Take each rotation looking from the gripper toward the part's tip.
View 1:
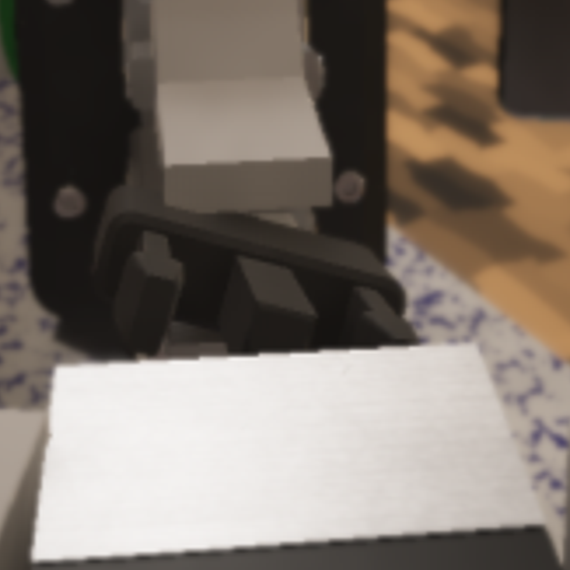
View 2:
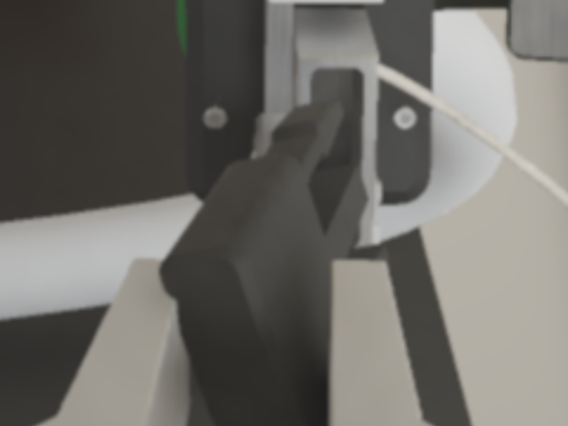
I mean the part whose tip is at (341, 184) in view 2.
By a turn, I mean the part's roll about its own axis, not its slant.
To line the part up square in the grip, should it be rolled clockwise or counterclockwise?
clockwise
